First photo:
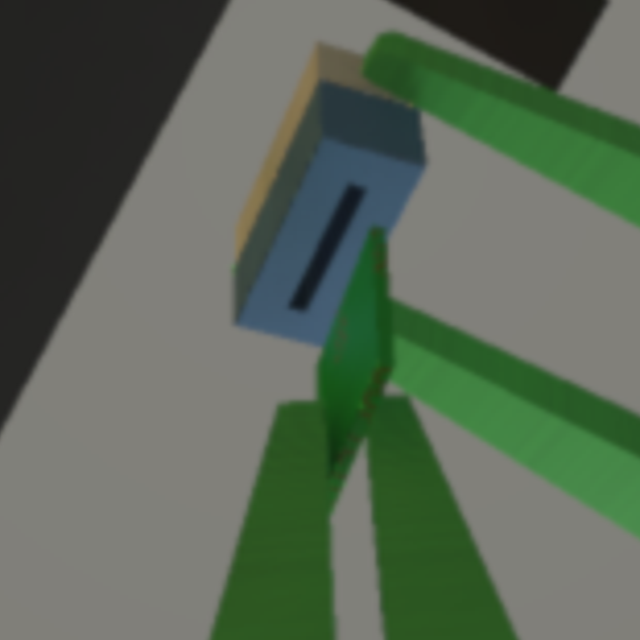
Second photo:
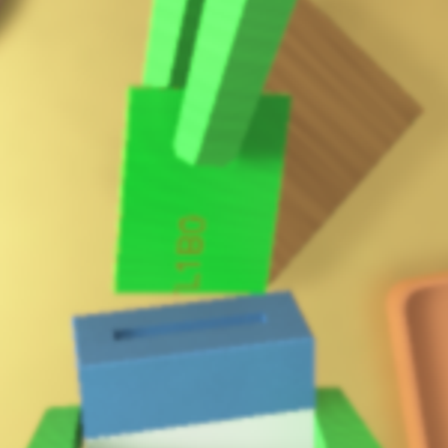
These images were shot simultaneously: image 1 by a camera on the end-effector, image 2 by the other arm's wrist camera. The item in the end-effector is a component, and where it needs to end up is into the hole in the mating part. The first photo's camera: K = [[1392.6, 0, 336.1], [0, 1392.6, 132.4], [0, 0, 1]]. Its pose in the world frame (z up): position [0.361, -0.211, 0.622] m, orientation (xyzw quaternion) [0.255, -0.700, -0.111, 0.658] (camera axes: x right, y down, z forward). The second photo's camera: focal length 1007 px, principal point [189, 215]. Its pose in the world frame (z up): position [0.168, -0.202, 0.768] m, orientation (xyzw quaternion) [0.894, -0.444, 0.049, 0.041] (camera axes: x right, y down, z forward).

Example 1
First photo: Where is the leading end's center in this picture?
[350, 297]

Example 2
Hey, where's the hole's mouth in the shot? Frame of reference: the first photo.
[326, 250]

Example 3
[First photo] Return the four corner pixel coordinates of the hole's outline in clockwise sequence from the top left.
[348, 182], [367, 188], [305, 312], [286, 308]

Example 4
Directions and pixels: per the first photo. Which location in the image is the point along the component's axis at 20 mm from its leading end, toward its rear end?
[352, 382]

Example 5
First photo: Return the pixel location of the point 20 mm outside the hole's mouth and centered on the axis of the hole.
[330, 349]

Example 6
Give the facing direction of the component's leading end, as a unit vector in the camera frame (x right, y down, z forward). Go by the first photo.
[0.00, -0.43, 0.90]

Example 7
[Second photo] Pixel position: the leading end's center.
[189, 292]

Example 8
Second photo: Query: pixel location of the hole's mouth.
[190, 326]

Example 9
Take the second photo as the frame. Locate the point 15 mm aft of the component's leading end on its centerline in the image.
[199, 201]

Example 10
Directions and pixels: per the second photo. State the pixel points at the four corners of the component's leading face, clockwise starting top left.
[112, 289], [262, 289], [265, 295], [114, 294]

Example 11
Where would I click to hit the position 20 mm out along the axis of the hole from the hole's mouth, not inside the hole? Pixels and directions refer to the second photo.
[184, 215]

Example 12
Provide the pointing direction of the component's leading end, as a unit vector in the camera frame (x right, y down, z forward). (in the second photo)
[-0.10, 0.94, 0.33]

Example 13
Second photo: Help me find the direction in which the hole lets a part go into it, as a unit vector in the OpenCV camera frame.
[0.04, 0.90, 0.44]

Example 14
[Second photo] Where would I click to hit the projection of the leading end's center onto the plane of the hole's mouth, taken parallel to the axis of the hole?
[191, 337]

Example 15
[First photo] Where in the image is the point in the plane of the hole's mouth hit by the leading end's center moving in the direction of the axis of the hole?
[348, 257]

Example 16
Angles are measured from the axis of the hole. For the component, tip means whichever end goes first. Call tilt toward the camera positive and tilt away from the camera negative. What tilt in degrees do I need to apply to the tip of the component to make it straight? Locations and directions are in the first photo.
+10°

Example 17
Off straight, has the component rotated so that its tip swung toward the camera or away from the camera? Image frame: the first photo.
Away from the camera

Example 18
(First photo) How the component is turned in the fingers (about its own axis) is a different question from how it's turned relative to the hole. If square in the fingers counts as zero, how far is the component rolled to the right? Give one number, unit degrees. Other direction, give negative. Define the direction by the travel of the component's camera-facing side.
22

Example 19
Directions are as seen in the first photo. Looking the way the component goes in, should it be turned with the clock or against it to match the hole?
With it

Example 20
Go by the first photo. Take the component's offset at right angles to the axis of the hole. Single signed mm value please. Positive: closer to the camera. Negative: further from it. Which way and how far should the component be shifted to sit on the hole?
1.6

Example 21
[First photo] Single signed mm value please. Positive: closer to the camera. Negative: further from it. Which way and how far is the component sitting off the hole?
-1.6

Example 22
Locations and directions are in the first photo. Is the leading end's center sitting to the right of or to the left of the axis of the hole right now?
right

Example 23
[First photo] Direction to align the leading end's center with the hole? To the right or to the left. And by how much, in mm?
3.1 mm left

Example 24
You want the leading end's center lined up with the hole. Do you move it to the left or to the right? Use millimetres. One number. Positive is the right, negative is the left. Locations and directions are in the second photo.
-0.2

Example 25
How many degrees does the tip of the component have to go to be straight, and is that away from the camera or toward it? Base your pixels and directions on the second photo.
7°, away from the camera
